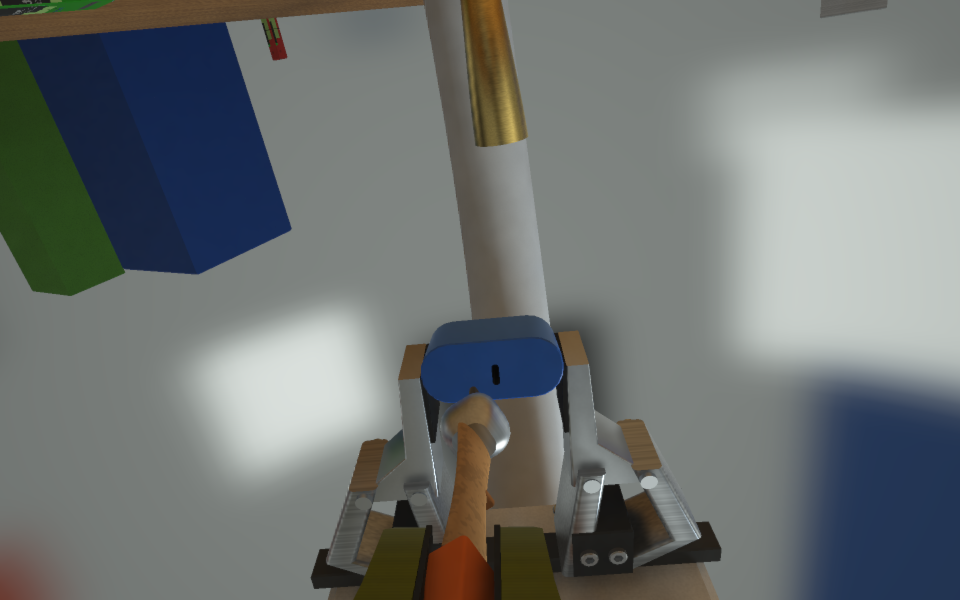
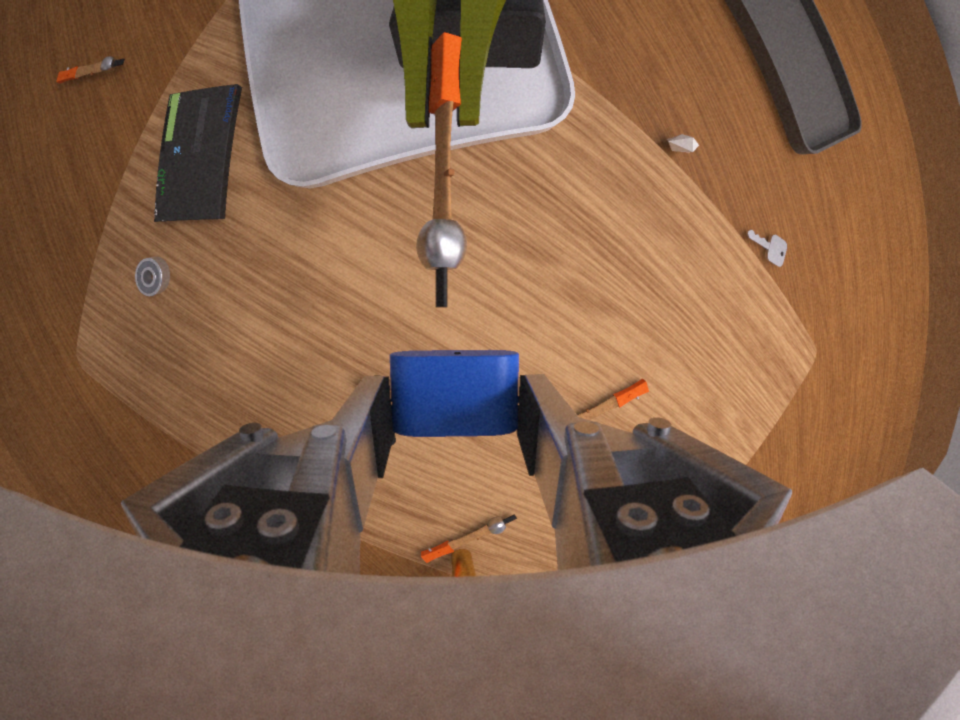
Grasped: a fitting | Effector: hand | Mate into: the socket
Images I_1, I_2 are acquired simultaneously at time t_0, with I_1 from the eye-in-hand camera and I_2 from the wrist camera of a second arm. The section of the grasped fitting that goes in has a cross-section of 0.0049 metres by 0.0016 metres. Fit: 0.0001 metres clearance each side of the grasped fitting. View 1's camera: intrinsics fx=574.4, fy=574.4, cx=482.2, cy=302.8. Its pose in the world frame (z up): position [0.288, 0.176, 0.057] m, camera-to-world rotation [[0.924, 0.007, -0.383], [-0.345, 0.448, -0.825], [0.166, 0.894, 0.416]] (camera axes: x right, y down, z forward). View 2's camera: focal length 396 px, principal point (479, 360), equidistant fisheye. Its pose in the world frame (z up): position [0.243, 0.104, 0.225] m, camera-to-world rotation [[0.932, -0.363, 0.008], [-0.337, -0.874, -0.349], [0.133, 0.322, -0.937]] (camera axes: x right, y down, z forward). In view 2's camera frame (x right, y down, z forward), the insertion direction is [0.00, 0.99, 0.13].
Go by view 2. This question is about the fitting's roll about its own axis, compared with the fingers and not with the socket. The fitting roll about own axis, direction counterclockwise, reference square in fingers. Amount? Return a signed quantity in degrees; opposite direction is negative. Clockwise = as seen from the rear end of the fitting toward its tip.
32

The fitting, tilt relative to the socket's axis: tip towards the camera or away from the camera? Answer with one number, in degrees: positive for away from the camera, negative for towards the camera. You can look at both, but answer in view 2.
0

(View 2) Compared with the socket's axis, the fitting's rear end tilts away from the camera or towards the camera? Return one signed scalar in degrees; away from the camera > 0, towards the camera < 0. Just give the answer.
0

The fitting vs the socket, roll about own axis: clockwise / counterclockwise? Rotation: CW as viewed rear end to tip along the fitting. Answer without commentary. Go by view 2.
counterclockwise

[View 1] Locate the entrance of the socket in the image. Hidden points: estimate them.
(495, 374)

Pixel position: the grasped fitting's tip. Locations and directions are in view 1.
(477, 395)

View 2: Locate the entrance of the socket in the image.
(457, 353)

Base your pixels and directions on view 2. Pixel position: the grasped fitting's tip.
(441, 307)

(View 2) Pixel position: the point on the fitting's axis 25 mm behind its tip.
(441, 211)

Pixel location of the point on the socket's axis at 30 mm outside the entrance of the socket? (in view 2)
(457, 236)

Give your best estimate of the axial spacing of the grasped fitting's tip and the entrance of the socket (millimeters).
11.7 mm

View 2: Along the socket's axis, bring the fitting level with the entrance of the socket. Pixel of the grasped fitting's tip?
(441, 353)

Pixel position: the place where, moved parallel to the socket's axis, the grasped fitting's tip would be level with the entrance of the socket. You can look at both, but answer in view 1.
(478, 376)
